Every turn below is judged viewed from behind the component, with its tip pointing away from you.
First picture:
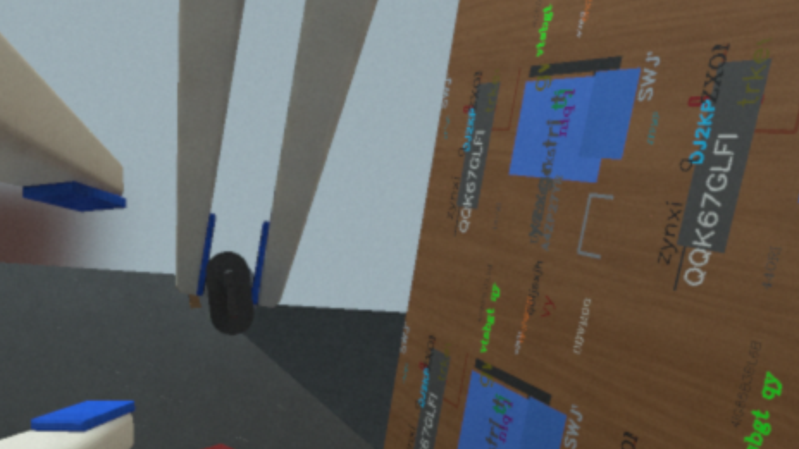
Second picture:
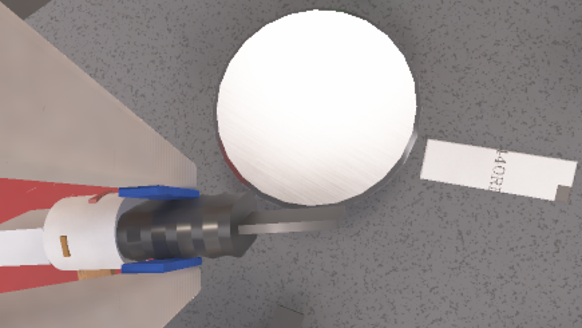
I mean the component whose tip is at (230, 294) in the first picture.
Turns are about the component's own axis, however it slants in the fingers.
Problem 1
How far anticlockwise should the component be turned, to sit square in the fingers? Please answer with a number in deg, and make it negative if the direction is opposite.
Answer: 15.5
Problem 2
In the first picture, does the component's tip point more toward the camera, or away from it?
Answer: toward
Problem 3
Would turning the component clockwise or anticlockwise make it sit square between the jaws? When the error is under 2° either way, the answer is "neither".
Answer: anticlockwise
